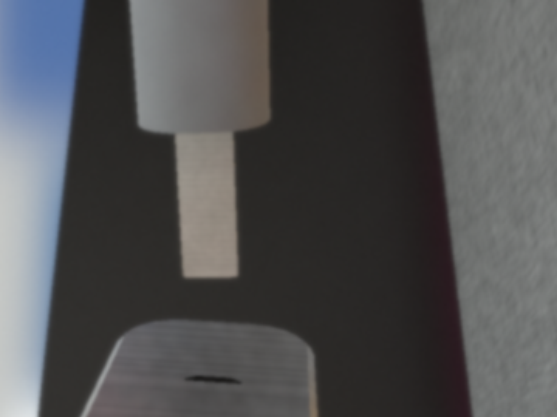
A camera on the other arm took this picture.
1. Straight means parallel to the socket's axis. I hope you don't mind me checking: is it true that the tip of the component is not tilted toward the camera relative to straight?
Yes
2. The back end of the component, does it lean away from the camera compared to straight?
No
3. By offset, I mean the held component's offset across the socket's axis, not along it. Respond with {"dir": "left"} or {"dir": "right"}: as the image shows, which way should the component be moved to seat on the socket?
{"dir": "right"}
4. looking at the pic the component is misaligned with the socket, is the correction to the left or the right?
to the right
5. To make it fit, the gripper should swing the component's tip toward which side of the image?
Left
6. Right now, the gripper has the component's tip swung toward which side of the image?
Right
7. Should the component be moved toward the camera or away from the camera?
away from the camera
